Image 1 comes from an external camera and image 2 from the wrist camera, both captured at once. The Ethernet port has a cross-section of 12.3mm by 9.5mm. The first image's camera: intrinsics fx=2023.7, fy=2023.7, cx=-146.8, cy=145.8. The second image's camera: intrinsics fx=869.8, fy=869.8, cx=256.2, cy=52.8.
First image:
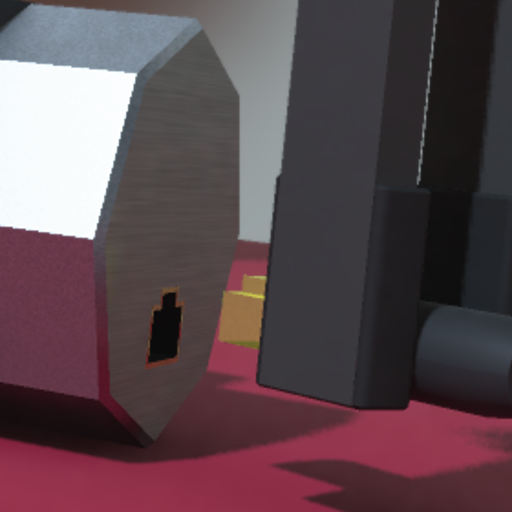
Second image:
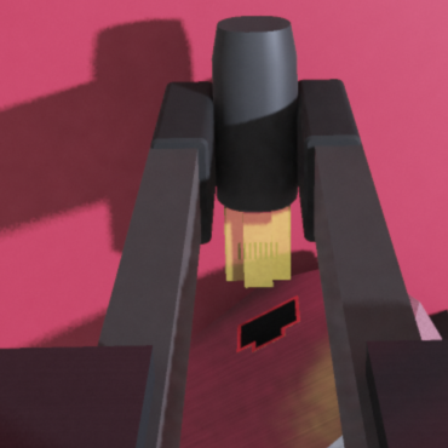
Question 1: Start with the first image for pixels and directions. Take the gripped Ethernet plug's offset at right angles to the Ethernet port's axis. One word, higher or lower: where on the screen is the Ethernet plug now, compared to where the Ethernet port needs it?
higher

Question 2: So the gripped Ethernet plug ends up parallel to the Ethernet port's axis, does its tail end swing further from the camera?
Yes

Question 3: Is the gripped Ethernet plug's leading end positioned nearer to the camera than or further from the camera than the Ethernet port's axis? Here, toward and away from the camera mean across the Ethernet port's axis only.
Nearer

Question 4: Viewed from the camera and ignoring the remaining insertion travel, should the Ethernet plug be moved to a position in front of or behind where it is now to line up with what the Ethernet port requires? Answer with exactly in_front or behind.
behind
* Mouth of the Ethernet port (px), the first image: (165, 334)
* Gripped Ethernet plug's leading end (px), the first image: (251, 316)
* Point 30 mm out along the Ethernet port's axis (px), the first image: (379, 369)
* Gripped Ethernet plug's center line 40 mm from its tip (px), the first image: (492, 365)
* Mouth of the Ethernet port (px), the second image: (268, 323)
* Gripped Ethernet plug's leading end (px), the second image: (258, 270)
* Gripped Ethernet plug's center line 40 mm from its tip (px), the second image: (254, 64)
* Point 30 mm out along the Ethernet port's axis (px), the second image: (187, 202)
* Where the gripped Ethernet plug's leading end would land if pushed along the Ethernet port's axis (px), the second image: (294, 325)
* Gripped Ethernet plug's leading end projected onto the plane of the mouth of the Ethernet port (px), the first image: (155, 301)
